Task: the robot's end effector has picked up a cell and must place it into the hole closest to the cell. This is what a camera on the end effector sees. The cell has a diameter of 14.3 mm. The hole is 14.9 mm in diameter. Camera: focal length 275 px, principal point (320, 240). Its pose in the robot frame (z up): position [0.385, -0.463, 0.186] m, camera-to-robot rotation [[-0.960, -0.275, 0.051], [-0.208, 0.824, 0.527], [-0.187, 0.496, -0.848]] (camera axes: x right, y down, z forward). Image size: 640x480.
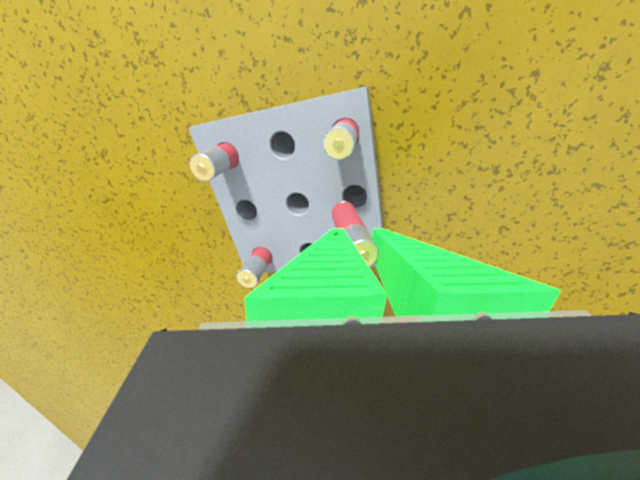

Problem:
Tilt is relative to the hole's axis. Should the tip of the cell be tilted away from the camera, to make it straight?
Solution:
No
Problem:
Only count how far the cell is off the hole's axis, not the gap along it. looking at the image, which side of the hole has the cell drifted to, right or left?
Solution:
left
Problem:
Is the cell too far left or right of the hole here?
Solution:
left
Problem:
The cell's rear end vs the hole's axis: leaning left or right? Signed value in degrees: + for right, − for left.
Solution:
15.7
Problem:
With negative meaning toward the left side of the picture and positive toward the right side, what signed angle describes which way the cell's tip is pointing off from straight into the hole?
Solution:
-15.7°
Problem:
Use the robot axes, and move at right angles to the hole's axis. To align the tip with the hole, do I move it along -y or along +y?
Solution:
-y
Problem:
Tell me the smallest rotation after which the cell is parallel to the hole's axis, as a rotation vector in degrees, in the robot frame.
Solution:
[-7, 15, 0]
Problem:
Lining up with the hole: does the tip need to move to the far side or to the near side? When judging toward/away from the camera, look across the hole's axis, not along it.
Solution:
near side
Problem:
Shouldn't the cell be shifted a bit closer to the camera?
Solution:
Yes
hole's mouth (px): (354, 197)
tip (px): (343, 212)
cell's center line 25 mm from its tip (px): (351, 230)
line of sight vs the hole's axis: 21.5°
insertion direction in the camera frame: [0.19, -0.50, 0.85]
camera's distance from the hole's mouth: 16.9 cm
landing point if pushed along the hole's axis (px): (344, 207)
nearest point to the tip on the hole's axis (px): (353, 202)
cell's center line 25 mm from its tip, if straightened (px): (337, 232)
